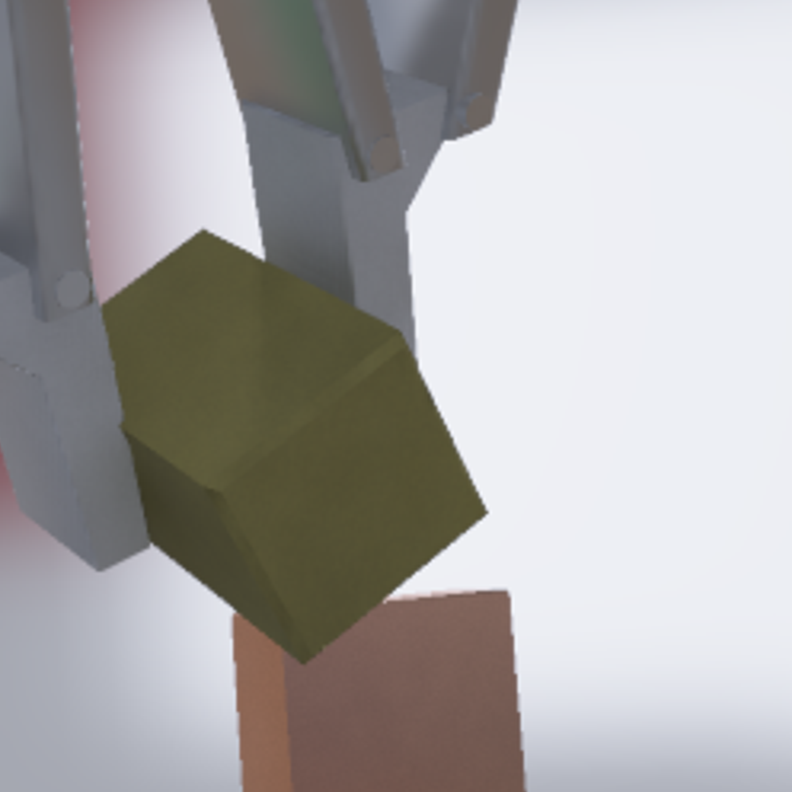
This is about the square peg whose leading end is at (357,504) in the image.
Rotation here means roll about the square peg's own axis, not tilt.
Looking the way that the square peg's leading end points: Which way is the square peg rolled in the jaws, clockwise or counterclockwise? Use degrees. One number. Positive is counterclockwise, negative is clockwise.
-16

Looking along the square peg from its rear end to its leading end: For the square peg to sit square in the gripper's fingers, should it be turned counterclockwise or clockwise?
Counterclockwise

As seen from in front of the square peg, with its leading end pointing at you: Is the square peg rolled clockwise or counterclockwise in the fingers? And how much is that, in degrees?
Counterclockwise, 16°

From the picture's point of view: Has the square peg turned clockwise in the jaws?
No
